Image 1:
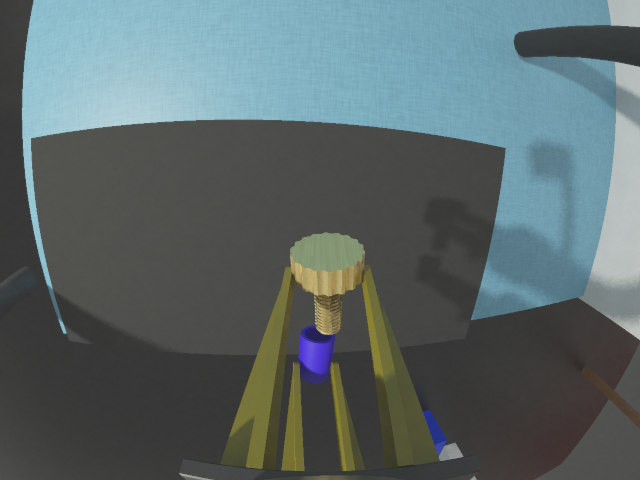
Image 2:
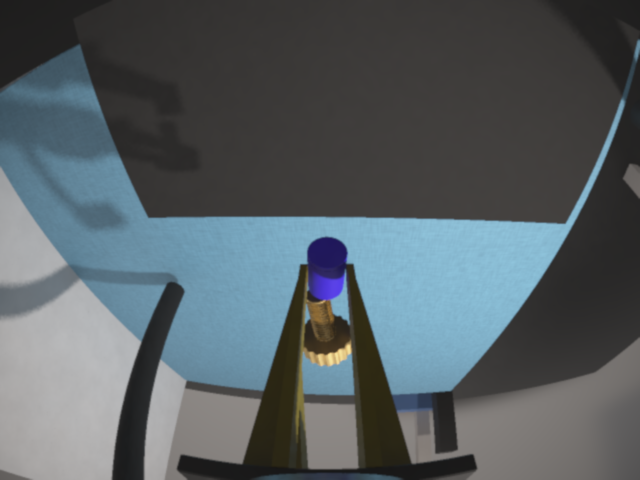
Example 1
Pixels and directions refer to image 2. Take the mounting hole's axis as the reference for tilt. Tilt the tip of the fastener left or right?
Right
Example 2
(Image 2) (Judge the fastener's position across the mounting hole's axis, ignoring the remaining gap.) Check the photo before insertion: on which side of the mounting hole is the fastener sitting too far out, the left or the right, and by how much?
The left, 5.3 mm
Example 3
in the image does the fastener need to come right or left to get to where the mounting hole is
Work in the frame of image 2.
right
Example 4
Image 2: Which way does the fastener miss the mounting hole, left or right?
left
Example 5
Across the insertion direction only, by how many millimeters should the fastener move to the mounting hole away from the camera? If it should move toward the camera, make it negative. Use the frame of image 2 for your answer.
+2.6 mm
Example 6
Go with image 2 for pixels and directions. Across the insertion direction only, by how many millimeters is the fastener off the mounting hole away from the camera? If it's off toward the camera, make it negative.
-2.6 mm
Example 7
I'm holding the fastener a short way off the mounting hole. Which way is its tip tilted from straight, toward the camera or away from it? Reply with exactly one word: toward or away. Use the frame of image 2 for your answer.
away
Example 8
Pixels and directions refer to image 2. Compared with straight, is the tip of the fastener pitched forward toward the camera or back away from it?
The tip is pitched back away from the camera.
